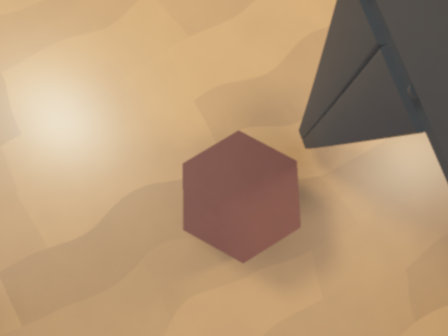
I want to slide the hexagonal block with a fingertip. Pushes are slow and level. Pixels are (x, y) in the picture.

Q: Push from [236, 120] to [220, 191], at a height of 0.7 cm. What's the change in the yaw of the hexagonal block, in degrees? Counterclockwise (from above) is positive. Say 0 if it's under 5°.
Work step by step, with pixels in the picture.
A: In the picture, it goes mostly down.
The center of mass is at [238, 199].
The push's line passes left of the center of mass.
Pushing down, left of the center of mass, turns it counterclockwise.
Answer: 24
